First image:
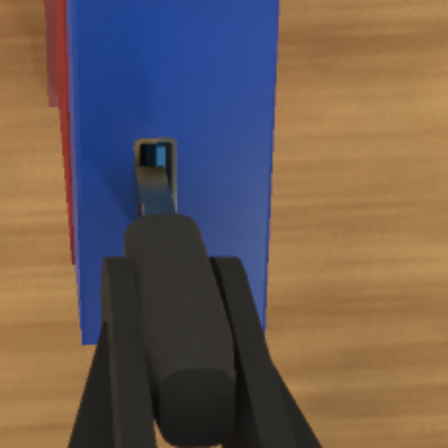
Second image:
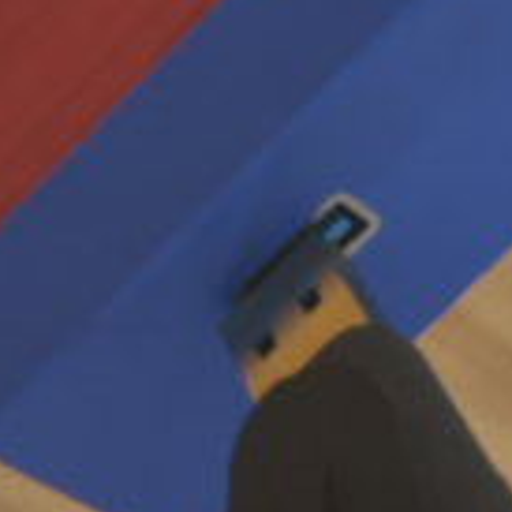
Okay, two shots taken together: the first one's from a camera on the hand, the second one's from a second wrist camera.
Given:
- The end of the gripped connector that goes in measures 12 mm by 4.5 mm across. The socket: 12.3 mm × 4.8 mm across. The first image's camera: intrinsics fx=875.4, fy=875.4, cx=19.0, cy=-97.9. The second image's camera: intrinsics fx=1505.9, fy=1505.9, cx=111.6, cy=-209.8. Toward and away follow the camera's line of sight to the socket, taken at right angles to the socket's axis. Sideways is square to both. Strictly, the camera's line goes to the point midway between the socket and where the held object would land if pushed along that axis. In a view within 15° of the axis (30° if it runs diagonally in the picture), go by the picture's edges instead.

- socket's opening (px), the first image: (155, 178)
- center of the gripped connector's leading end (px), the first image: (149, 200)
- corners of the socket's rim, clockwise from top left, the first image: (139, 143), (172, 141), (171, 213), (139, 214)
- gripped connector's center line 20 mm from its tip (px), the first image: (171, 297)
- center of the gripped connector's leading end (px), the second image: (280, 287)
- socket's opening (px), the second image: (305, 260)
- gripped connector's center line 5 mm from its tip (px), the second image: (302, 328)
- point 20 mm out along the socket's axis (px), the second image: (409, 439)
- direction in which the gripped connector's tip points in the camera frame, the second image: [-0.28, -0.40, 0.88]
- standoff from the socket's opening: 1.3 mm
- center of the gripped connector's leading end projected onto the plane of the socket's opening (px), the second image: (274, 277)
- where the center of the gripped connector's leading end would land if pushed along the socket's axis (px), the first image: (148, 195)
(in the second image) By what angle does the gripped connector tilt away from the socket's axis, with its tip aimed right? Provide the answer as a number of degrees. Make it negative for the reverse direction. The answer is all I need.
0
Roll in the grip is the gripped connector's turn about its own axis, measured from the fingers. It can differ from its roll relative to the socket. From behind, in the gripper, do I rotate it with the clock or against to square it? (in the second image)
with
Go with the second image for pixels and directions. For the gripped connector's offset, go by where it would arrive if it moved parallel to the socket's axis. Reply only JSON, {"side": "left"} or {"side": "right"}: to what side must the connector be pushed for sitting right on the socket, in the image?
{"side": "right"}
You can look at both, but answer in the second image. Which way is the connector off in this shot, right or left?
It's off to the left.
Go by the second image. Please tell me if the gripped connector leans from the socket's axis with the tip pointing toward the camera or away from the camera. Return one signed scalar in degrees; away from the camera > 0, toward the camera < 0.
0
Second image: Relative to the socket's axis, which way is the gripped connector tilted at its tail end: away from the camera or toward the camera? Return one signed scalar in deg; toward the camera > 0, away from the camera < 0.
0
